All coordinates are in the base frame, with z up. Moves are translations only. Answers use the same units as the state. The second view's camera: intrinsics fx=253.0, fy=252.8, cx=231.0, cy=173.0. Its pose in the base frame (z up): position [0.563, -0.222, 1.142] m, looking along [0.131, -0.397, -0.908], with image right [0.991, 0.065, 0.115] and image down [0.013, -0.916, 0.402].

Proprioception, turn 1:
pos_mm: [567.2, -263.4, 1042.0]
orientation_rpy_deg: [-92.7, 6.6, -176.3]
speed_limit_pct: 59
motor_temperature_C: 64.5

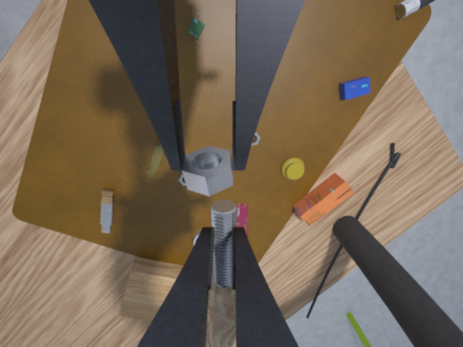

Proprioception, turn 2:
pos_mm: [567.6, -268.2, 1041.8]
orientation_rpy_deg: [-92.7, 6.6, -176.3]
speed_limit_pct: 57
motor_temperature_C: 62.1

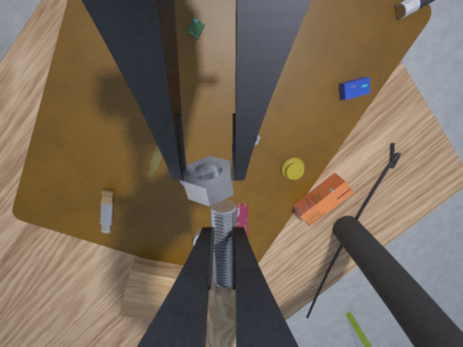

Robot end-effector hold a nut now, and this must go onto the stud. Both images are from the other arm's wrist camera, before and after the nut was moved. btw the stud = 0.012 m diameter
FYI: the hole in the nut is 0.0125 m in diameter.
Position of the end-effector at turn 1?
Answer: [567.2, -263.4, 1042.0]
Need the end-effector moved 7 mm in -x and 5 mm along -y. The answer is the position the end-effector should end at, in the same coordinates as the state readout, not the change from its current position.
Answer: [560.6, -273.2, 1041.8]
